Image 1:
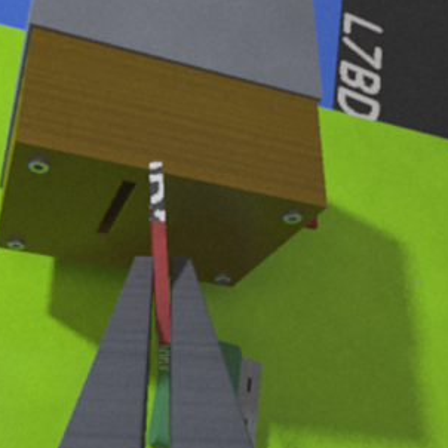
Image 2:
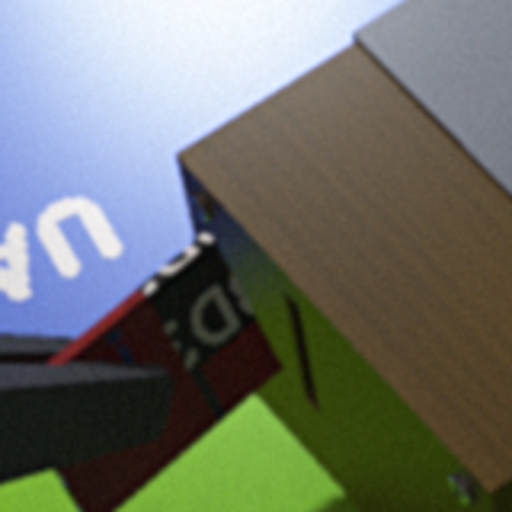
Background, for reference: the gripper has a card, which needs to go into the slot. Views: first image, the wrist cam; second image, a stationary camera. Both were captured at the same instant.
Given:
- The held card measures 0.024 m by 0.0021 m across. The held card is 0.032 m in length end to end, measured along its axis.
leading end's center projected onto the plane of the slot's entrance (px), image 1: [156, 160]
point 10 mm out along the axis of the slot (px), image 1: [112, 249]
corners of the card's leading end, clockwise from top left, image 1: [149, 162], [161, 161], [160, 218], [150, 219]
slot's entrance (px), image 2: [301, 352]
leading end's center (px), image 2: [245, 301]
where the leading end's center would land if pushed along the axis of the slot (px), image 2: [294, 269]

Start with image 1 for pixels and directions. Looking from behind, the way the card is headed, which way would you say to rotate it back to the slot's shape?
Clockwise.
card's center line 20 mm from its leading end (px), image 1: [160, 293]
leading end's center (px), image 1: [155, 193]

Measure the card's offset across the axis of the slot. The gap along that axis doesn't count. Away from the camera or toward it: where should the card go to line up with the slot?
Away from it

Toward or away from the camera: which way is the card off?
Toward the camera

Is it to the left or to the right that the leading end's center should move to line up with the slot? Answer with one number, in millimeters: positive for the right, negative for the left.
-8.1
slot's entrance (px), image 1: [115, 210]
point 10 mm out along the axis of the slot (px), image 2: [239, 393]

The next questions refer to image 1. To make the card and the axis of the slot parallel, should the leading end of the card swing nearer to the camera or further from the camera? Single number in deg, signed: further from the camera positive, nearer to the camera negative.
5

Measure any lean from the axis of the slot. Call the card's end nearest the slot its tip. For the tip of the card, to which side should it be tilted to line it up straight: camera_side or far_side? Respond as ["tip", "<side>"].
["tip", "far_side"]
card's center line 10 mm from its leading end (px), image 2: [185, 351]

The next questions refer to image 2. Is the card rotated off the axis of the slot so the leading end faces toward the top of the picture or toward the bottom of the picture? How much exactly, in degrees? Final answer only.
7 degrees up

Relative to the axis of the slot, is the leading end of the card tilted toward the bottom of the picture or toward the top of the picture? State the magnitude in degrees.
7 degrees up

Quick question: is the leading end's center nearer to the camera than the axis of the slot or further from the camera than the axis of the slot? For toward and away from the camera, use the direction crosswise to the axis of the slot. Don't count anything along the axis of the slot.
nearer

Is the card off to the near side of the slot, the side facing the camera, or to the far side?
near
